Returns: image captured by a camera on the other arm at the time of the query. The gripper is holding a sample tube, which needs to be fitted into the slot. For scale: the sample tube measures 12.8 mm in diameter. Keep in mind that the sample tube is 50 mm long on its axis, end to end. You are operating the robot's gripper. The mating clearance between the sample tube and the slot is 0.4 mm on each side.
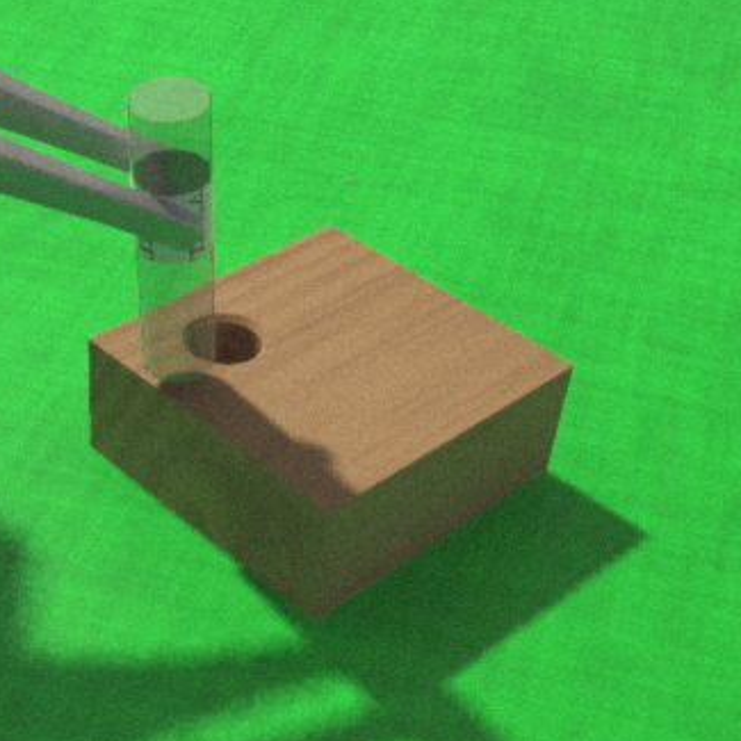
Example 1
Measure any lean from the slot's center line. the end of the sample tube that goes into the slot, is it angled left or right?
right

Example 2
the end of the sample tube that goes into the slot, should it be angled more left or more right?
left

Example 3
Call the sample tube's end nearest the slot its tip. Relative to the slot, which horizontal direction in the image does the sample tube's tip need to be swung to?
Left

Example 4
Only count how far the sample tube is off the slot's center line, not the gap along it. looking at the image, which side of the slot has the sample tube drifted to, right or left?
left

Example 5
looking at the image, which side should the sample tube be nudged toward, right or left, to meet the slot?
right

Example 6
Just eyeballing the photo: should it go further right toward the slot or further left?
It should go further right.

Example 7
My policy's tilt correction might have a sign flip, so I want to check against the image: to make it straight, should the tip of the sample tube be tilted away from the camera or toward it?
The tip should be tilted toward the camera.

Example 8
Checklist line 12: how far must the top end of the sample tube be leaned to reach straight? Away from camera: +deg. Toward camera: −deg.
3°

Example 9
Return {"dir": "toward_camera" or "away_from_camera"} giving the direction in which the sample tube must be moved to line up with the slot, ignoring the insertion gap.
{"dir": "away_from_camera"}

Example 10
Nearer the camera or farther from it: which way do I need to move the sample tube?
Farther from it.

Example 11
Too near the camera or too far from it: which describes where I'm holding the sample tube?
Too near the camera.
